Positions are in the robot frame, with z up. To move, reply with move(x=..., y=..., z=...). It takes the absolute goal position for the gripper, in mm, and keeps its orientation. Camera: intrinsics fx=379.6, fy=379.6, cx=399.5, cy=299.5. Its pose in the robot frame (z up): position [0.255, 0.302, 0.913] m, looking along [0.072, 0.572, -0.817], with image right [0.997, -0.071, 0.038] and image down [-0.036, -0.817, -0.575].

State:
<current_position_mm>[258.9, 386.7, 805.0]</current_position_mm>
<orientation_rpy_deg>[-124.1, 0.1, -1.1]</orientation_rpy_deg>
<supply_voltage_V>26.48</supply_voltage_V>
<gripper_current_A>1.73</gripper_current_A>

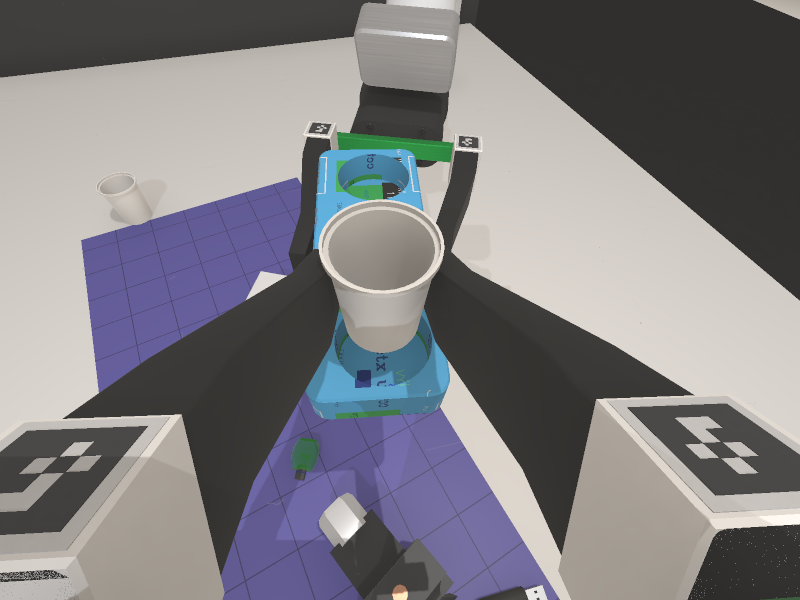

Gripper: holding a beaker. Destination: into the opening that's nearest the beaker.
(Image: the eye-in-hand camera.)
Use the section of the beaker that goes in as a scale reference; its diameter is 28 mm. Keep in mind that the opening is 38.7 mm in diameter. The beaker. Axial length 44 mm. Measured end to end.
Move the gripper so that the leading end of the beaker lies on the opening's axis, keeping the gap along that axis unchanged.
move(x=259.4, y=382.7, z=804.9)

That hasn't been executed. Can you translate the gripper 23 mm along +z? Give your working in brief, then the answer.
Now at [258.9, 386.7, 805.0]
Move by [0.0, 0.0, 23.0]
x: 258.9 + 0.0 = 258.9
y: 386.7 + 0.0 = 386.7
z: 805.0 + 23.0 = 828.0
=> move(x=258.9, y=386.7, z=828.0)
